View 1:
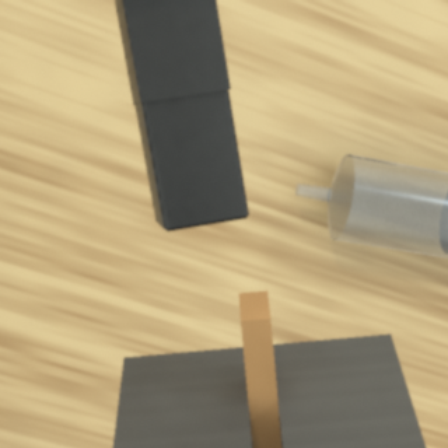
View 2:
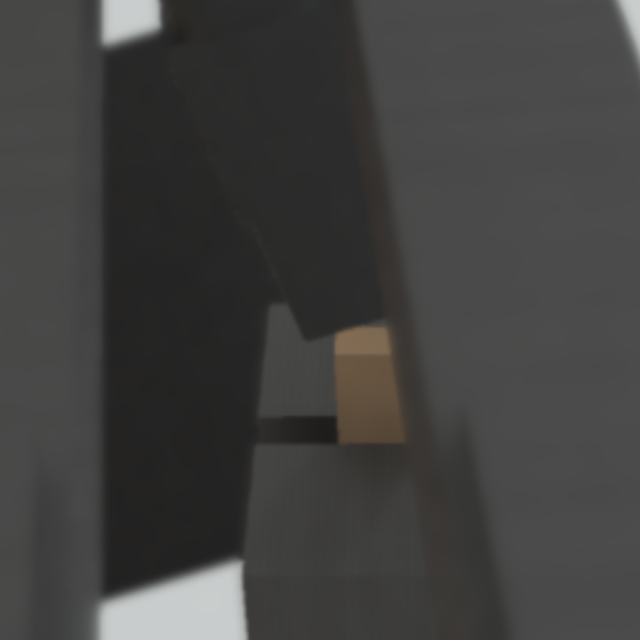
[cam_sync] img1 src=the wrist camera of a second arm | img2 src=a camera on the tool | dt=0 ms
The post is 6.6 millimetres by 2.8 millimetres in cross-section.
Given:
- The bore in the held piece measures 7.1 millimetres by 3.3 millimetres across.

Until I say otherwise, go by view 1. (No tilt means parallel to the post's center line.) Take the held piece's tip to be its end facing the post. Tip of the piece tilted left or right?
Right

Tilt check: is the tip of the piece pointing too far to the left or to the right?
right

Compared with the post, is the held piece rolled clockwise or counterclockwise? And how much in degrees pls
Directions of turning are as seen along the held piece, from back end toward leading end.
Counterclockwise, 8°

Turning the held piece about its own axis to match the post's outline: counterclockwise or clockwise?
Clockwise

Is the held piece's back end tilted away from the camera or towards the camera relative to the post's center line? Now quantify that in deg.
Away, 15°

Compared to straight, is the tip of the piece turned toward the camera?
Yes

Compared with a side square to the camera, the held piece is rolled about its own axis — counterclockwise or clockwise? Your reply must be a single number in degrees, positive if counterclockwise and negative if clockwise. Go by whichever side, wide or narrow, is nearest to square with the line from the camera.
5

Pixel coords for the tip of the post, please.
(254,305)

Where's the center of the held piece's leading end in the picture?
(201,221)

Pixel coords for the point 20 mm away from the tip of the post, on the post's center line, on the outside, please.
(235,96)

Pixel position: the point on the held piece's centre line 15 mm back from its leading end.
(172,52)

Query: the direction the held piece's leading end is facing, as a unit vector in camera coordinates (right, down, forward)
[0.15, 0.96, 0.24]

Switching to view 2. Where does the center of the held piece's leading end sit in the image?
(378,282)

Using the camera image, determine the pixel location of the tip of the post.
(381,341)

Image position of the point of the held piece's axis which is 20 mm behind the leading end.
(287,62)

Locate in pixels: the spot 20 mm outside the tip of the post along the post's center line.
(374,114)

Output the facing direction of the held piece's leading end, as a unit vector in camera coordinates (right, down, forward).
[0.29, 0.79, 0.54]

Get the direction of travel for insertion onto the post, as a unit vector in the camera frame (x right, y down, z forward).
[0.03, 0.86, 0.51]

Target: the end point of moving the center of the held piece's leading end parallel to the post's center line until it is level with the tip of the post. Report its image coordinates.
(381,381)

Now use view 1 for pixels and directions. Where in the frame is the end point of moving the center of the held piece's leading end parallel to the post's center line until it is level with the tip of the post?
(211,309)
